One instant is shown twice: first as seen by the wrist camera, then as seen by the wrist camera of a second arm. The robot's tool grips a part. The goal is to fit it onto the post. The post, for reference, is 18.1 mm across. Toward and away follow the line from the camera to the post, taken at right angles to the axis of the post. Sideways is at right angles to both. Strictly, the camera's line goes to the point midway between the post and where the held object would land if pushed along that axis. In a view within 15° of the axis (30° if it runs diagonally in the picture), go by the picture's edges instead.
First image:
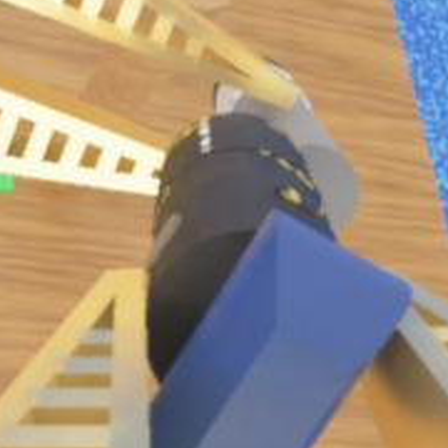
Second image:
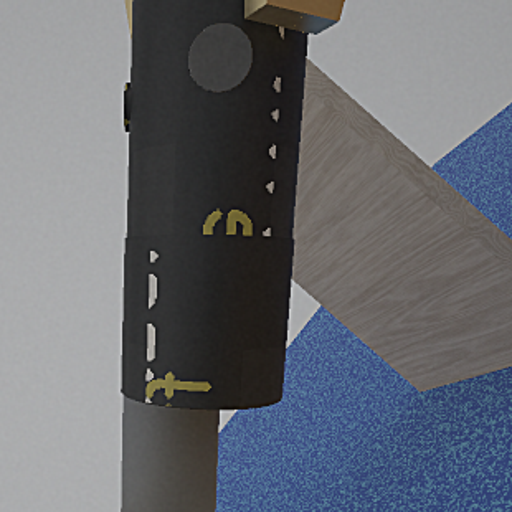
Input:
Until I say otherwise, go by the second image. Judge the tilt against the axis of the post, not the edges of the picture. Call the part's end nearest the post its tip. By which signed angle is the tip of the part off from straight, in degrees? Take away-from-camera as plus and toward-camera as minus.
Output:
+4°

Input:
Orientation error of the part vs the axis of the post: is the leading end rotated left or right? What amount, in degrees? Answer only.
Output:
left, 1°

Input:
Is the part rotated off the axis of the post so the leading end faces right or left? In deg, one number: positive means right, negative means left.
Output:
-1

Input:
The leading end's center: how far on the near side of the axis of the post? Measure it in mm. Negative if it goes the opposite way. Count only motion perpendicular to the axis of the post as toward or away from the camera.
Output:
12.6

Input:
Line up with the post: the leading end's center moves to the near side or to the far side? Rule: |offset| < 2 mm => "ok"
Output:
far side
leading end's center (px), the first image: [233, 185]
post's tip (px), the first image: [308, 193]
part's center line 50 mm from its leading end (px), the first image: [249, 298]
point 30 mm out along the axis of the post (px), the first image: [344, 257]
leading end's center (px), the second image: [199, 394]
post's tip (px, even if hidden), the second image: [171, 391]
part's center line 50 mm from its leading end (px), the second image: [216, 67]
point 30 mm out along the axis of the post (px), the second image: [176, 226]
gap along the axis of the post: 1.0 mm
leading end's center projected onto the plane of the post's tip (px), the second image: [199, 400]
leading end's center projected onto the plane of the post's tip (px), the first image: [232, 183]

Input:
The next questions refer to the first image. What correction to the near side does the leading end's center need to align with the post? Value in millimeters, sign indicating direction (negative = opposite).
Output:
-7.3

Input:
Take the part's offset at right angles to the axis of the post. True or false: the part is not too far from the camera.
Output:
True
